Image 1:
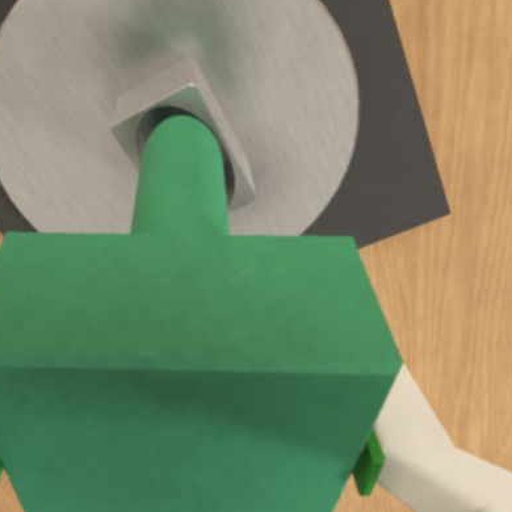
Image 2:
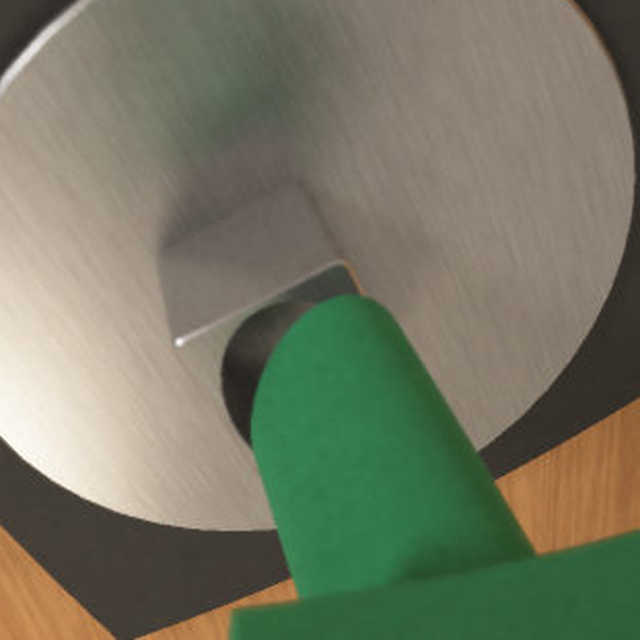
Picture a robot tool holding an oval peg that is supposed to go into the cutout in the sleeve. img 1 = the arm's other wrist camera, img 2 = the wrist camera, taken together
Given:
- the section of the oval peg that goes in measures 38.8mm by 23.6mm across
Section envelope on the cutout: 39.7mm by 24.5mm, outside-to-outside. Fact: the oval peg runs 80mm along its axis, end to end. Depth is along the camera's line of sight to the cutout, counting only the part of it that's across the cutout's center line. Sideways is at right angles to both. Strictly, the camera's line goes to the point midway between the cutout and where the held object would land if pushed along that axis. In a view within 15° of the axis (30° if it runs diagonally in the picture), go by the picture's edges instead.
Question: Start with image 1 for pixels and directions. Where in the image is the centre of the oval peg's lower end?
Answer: (181, 177)
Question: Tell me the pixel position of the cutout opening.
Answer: (186, 165)
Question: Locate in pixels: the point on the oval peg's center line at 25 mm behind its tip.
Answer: (180, 235)
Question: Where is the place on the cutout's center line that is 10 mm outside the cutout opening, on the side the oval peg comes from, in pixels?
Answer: (187, 183)
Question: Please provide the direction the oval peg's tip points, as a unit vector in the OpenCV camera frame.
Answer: [0.03, -0.61, 0.79]
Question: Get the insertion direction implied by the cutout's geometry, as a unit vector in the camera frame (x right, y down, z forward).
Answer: [0.01, -0.56, 0.83]
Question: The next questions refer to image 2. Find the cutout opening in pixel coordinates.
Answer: (313, 398)
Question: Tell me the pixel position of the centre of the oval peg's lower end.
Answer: (331, 408)
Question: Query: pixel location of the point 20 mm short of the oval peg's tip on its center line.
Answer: (372, 501)
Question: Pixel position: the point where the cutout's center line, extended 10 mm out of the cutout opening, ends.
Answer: (329, 444)
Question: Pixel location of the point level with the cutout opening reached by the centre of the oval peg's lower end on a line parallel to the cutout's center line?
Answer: (324, 390)
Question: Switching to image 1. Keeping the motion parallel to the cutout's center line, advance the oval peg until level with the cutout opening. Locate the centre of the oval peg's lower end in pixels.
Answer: (181, 170)
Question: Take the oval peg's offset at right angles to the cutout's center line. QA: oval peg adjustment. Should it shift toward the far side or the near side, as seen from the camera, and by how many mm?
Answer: Near side, 1 mm
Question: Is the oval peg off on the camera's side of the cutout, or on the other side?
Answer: the other side
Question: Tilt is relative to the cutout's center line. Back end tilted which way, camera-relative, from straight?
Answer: Away from the camera.
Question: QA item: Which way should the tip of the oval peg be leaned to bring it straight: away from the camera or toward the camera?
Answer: The tip should be leaned 3° away from the camera.
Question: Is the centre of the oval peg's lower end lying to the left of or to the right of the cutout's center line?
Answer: Left
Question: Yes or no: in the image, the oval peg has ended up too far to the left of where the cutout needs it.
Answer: Yes
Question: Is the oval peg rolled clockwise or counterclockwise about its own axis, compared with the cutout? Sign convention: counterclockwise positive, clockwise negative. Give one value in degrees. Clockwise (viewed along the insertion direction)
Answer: -29
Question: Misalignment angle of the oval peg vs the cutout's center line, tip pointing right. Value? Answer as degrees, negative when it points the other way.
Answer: 1
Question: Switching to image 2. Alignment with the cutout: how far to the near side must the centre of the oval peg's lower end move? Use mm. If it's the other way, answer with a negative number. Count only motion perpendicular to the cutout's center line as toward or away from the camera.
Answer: -1
